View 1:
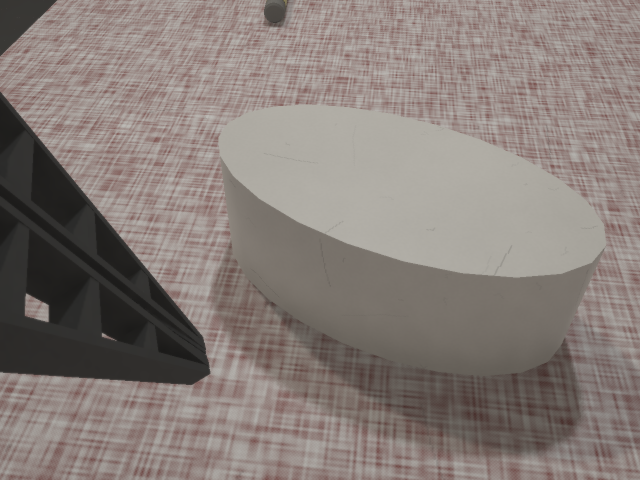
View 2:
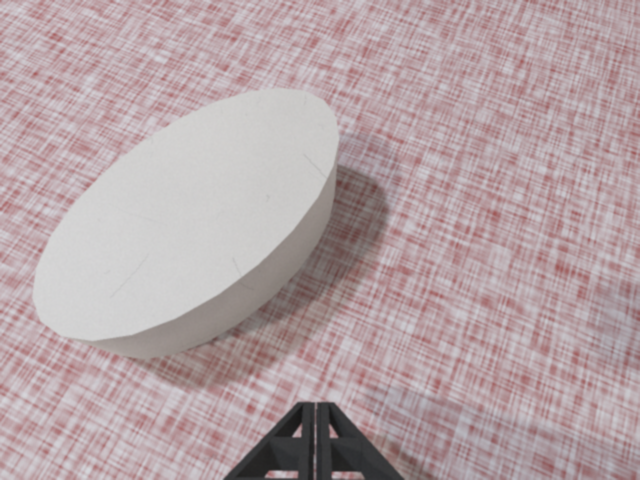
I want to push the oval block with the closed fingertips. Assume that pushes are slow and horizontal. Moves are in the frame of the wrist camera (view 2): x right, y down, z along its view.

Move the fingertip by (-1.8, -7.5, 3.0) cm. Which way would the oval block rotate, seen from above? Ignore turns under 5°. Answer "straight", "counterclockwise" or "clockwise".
counterclockwise

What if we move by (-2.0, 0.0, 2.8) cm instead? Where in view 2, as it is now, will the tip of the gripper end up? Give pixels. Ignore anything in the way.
(255, 378)

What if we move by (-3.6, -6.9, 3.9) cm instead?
(215, 173)

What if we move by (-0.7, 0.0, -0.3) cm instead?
(288, 415)

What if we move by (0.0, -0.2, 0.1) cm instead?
(315, 399)

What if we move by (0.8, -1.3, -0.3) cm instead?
(347, 364)
